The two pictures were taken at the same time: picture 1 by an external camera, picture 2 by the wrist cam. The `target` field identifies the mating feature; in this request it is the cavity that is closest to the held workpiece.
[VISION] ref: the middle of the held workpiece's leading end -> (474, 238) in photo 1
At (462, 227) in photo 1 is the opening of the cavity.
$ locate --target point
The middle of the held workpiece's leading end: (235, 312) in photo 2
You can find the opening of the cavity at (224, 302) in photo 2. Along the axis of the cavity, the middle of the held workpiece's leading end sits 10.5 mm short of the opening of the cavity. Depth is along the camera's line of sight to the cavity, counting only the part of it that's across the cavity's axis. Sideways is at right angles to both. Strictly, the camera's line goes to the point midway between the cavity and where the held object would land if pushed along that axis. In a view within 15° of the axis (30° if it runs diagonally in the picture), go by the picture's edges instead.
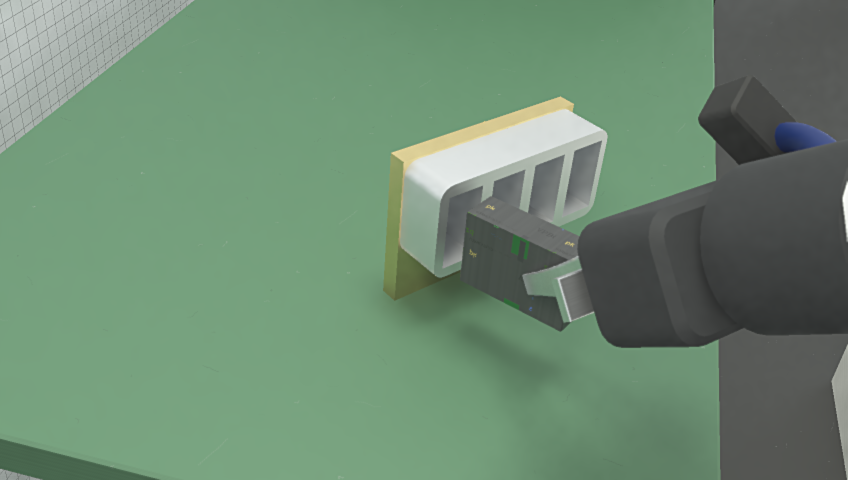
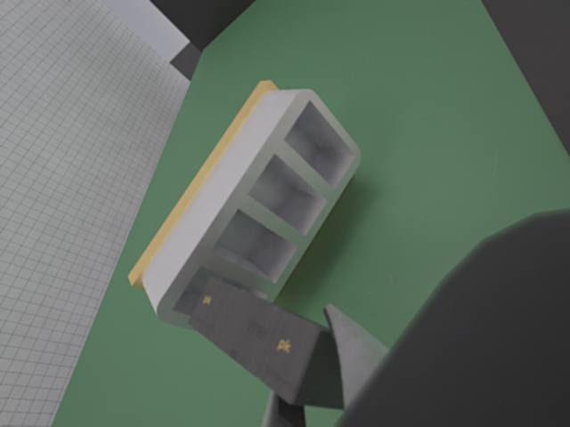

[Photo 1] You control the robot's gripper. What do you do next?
Tilt the held workpiece's rear end 9.9 deg toward the bottom of the picture and 9.6 deg nearer to the camera, pivoting on its leading end. Shift the held workpiece 0.8 mm toward the top of the picture and 1.6 mm nearer to the camera. Then push it straight in.
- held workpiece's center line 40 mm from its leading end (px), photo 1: (530, 265)
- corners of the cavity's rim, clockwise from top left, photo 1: (449, 198), (483, 185), (474, 254), (442, 268)
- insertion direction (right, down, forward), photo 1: [-0.62, -0.49, 0.62]
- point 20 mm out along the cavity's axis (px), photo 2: (240, 322)
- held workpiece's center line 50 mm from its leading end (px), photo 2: (302, 350)
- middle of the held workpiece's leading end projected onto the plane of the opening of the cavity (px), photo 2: (227, 301)
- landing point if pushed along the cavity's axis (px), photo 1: (463, 229)

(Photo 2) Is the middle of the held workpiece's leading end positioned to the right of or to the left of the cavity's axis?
right

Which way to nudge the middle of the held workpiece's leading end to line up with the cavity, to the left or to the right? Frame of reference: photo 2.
left
